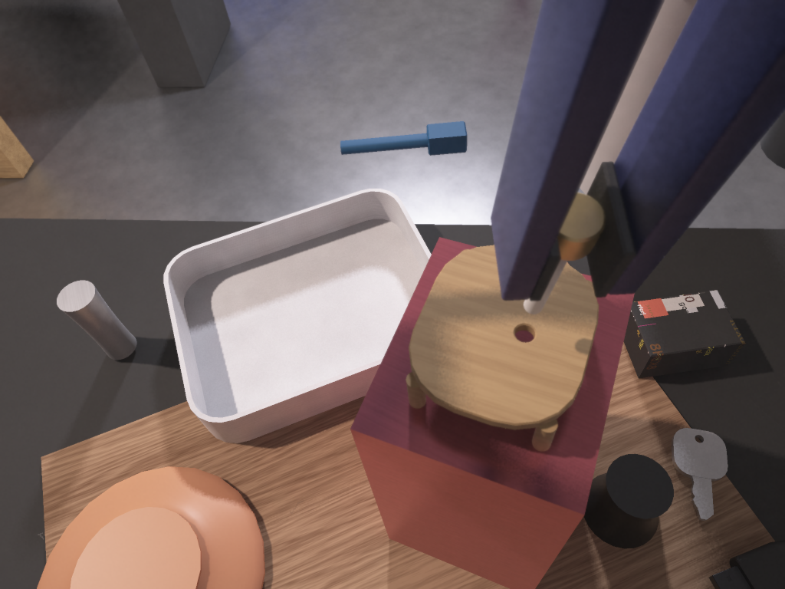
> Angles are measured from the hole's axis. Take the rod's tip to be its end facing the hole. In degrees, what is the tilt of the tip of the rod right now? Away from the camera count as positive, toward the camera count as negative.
+8.9°

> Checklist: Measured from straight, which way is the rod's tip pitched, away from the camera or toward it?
The tip is pitched 8.9° away from the camera.

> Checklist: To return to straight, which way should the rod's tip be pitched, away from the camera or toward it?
The tip should be pitched 8.9° toward the camera.

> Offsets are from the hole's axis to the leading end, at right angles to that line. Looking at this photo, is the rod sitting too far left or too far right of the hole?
It's sitting too far right.

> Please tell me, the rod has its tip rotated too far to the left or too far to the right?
Too far to the left.

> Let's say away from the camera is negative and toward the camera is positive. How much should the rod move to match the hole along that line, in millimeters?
-1.8 mm

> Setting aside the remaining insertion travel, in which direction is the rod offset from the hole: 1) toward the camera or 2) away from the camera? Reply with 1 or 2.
1

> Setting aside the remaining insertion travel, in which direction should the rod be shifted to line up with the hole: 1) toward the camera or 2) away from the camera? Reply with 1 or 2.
2
